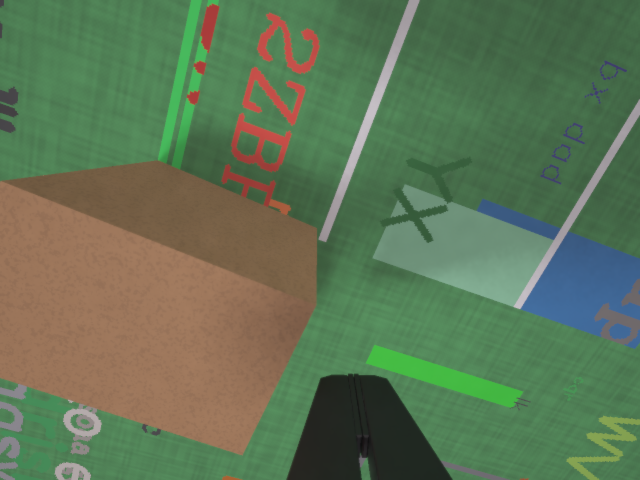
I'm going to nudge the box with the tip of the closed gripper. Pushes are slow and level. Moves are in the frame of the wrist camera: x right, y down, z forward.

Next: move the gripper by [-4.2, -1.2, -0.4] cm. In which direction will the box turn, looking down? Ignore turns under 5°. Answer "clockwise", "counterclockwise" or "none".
clockwise

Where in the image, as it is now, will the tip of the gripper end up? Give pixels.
[185, 342]
